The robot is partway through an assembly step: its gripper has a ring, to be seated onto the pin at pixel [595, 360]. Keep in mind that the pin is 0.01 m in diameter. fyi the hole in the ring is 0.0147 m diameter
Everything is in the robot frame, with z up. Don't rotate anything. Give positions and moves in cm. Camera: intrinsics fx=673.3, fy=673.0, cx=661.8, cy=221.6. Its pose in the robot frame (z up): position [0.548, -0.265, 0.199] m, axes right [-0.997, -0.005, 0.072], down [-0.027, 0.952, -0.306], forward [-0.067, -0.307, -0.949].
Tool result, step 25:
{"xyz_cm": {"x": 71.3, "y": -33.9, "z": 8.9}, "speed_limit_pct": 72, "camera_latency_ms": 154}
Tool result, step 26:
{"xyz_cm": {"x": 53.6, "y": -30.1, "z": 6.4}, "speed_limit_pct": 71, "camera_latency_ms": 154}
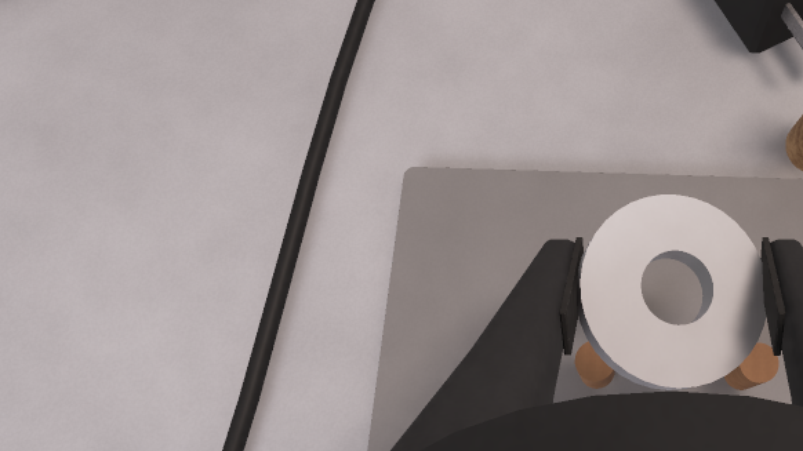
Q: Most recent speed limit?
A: 71%

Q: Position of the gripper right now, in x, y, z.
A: {"x": 53.6, "y": -30.1, "z": 6.4}

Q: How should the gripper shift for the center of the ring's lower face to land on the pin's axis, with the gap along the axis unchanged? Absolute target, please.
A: {"x": 55.1, "y": -29.1, "z": 6.4}

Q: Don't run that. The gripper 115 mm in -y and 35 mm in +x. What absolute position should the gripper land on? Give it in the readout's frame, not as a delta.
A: {"x": 57.1, "y": -41.6, "z": 6.4}
